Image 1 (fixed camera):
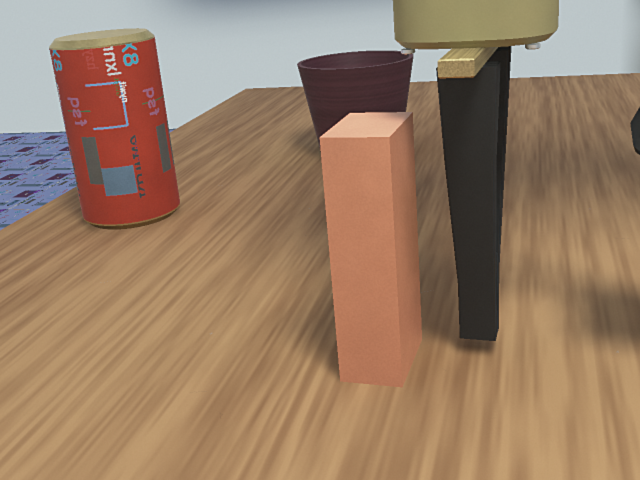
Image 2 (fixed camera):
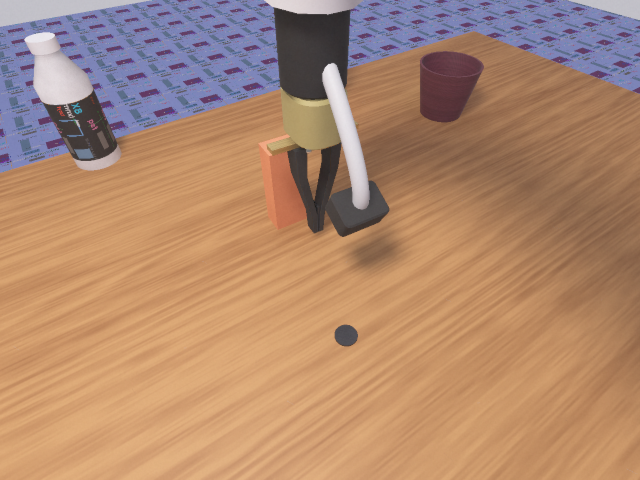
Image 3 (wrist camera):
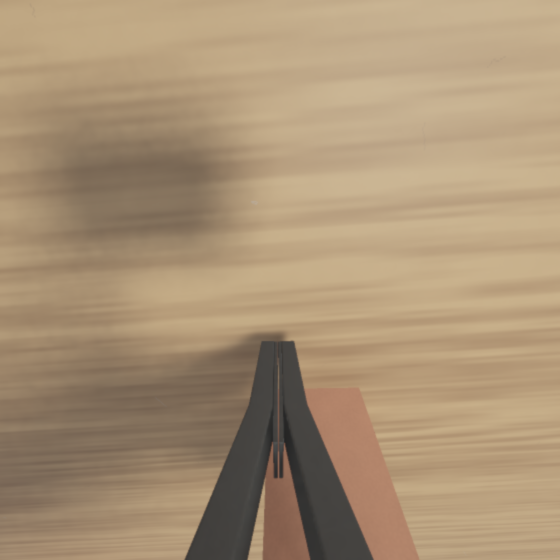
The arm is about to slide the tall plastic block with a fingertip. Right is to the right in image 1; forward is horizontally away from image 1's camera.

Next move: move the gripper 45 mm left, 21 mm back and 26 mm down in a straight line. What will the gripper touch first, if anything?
The table
